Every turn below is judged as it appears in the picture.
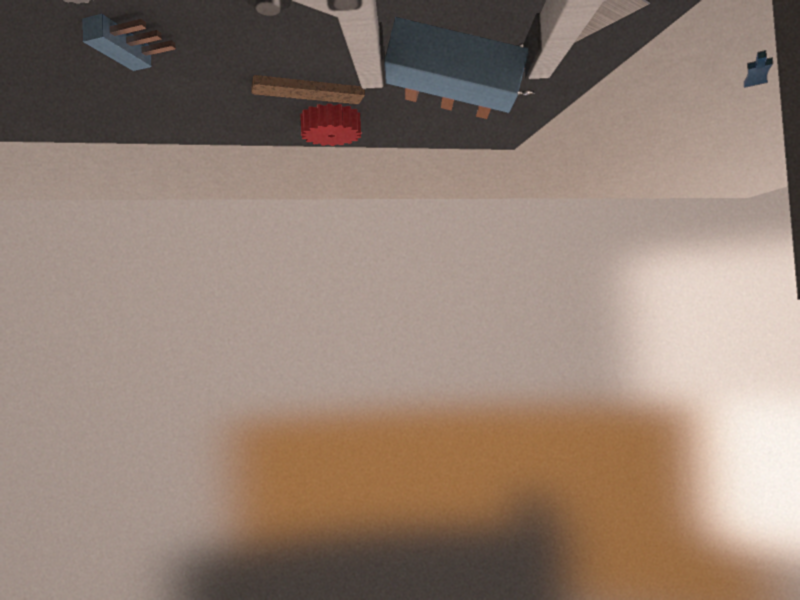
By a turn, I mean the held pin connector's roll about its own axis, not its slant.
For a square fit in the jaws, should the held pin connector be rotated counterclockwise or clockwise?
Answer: Counterclockwise

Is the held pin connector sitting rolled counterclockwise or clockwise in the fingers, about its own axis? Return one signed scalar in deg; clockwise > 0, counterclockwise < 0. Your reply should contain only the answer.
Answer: +16.9
